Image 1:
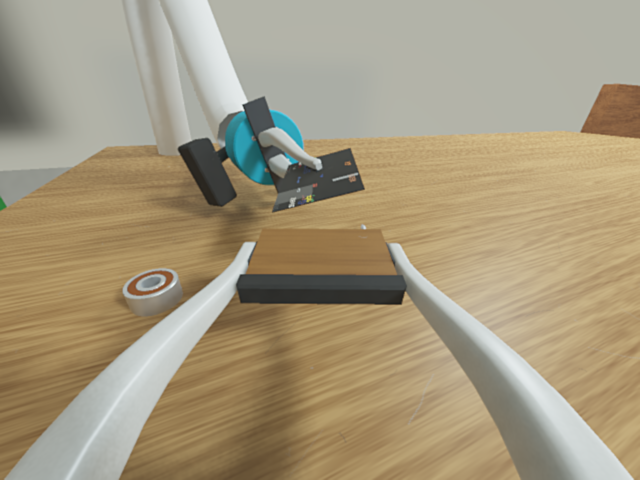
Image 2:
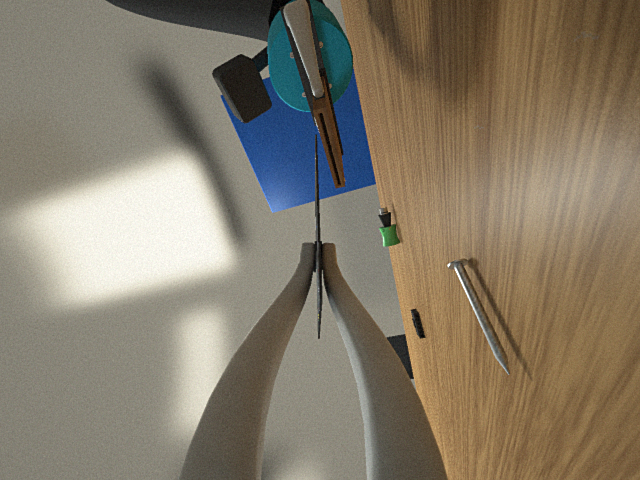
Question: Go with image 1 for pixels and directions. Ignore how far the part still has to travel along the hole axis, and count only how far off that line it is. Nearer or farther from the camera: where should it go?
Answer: farther
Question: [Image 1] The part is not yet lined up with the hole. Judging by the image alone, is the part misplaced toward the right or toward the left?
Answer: Toward the left
